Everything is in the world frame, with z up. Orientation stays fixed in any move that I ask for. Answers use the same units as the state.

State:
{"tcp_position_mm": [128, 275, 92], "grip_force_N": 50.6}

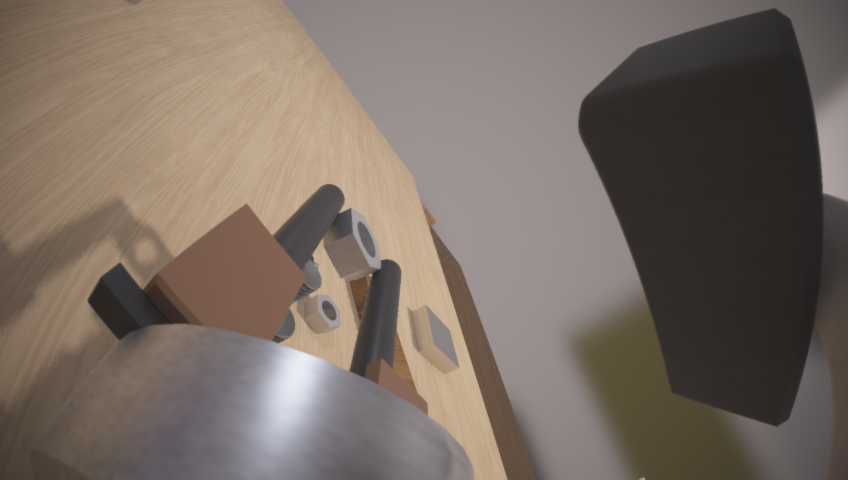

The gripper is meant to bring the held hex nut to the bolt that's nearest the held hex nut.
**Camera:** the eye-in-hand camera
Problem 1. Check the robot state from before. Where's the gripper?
[128, 275, 92]
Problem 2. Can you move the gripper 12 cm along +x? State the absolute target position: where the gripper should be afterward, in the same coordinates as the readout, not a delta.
[248, 275, 92]
